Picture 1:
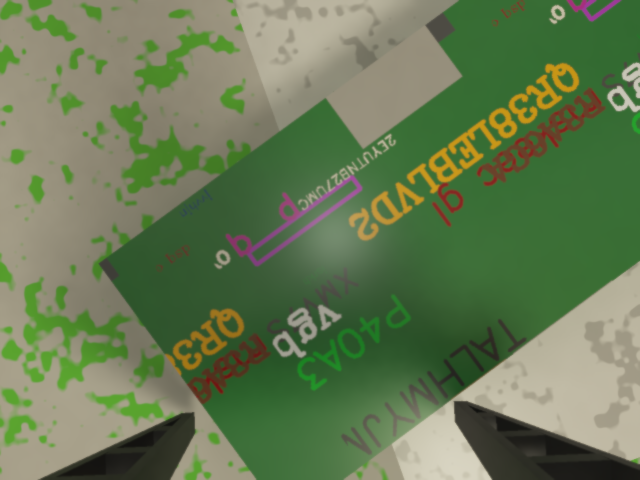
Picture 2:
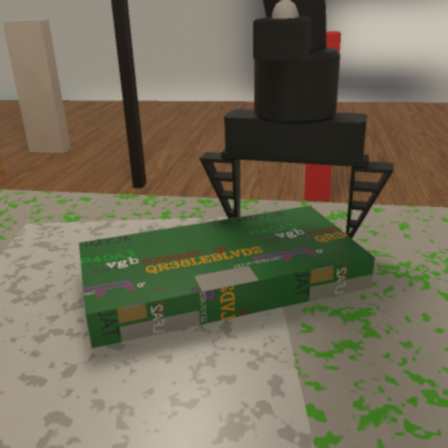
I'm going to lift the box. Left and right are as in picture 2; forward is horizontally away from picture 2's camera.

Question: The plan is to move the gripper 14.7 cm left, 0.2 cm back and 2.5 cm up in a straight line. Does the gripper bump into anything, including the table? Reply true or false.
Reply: true
